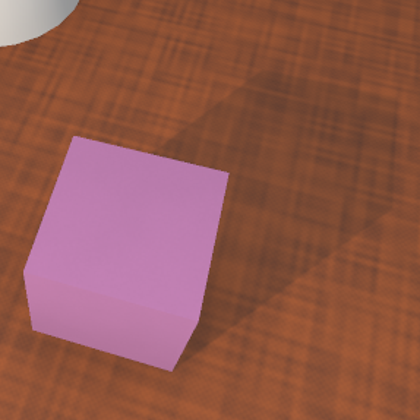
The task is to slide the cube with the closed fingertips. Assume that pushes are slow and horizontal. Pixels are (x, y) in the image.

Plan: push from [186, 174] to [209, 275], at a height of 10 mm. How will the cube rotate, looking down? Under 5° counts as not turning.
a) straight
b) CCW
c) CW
c
